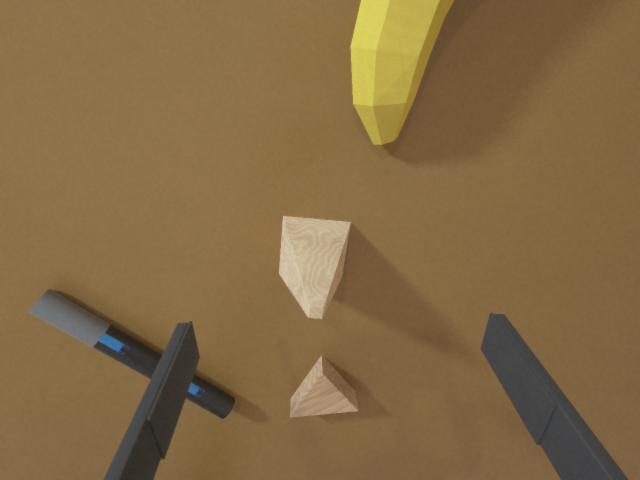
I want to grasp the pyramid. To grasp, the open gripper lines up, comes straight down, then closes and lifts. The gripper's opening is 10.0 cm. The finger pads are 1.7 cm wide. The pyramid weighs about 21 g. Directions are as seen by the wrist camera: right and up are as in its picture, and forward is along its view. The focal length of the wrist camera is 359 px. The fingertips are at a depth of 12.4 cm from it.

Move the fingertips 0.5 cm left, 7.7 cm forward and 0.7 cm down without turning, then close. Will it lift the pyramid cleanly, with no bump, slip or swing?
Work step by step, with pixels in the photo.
Open fingertips: [235, 312] and [413, 308]
Their height above the table: 2.5 cm
Way in: clear.
Between the pads: nothing. They close 0.4 cm to the side of it.
Answer: No

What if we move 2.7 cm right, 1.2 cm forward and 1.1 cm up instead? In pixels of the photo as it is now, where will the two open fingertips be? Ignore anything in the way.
[279, 302] and [541, 295]

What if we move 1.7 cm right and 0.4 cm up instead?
[246, 327] and [534, 319]

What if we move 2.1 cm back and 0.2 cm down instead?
[171, 367] and [517, 356]

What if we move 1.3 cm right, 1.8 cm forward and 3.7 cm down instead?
[244, 419] and [495, 410]

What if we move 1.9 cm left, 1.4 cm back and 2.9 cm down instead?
[116, 446] and [443, 435]

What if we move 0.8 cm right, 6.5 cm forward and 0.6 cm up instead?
[255, 293] and [444, 288]

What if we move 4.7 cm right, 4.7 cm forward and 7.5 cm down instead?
[330, 470] and [538, 462]
